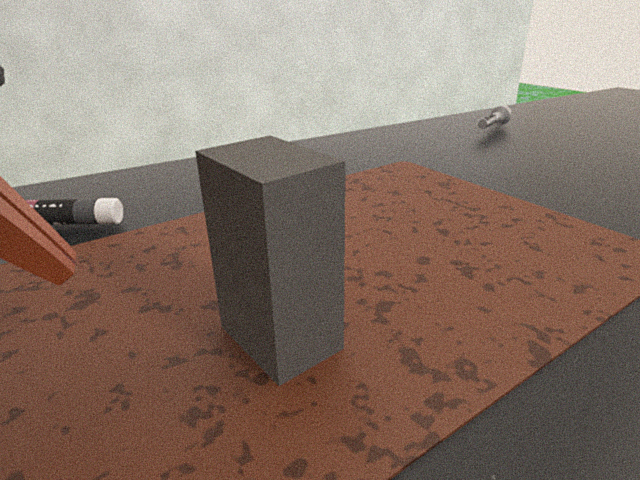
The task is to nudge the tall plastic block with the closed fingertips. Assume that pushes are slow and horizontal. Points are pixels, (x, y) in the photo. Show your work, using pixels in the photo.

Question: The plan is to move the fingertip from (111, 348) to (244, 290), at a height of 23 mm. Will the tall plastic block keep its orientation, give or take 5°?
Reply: Center of mass: (274, 256)
Looking along the push, its line passes 12 mm left of the center of mass.
Pushing on the left turns it clockwise.
Answer: No
